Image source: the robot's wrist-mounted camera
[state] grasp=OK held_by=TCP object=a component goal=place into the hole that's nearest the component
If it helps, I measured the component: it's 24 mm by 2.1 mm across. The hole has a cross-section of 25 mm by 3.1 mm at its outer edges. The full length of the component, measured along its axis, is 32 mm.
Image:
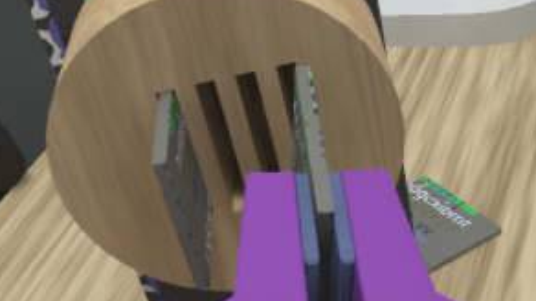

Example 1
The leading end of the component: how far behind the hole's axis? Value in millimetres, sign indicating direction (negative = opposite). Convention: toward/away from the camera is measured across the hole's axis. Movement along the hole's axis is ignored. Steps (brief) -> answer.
Leading end at [299, 131], hole at [301, 133]
Gap along the axis ≈ 2.7 mm
Pushed straight in, it lands at [298, 122]
Its miss has a component of 11.1 px toward the viewer
Scale that way ≈ 5.41 px/mm
Offset = 11.1 / 5.41 = 2.1 mm
Final answer: -2.1
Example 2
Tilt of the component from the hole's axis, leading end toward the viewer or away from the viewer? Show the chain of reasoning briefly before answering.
If it were straight, the component would be seen about 32° from end-on
It's seen about 38° from end-on
Its back end leans 38 - 32 = 6° away from the viewer, so its leading end points toward the viewer
Final answer: Toward
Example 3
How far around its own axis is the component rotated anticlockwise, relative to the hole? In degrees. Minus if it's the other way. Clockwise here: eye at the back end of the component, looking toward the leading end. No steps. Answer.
-12
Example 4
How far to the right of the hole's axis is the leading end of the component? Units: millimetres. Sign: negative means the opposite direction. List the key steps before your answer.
Leading end at [299, 131], hole at [301, 133]
Gap along the axis ≈ 2.7 mm
Pushed straight in, it lands at [298, 122]
Its miss has a component of 1.7 px to the left
Scale that way ≈ 6.34 px/mm
Offset = 1.7 / 6.34 = 0.3 mm
Final answer: -0.3
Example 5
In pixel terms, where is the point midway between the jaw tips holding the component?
[315, 232]
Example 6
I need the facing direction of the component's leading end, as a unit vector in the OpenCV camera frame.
[-0.03, -0.69, 0.72]
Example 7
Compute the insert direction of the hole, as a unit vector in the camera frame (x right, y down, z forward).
[0.00, -0.62, 0.78]
